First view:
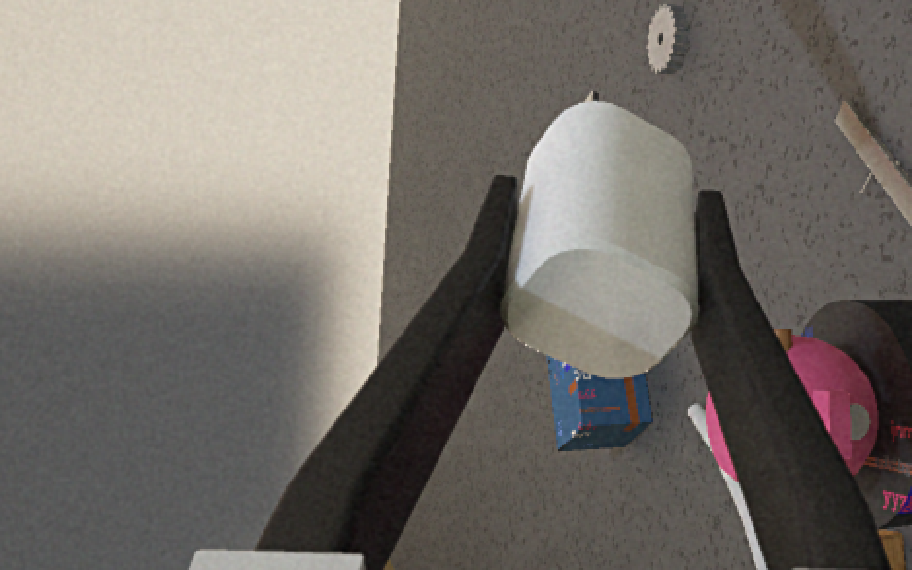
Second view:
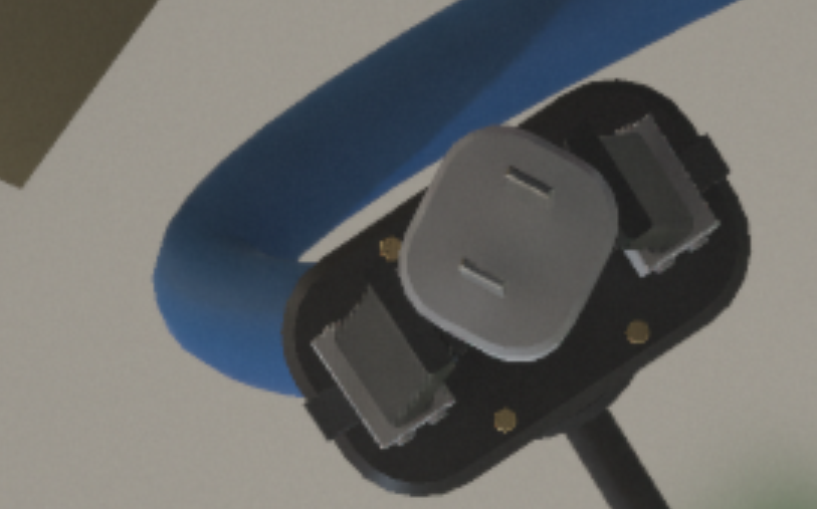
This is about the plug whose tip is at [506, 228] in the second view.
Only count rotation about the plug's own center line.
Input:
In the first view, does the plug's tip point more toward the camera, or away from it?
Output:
Away

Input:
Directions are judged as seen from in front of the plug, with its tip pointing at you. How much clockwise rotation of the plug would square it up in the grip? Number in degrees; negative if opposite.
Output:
29.3

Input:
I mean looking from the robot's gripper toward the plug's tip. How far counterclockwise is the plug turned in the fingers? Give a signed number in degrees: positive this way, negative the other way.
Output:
-29.3

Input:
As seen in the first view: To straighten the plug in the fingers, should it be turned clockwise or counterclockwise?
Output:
Counterclockwise
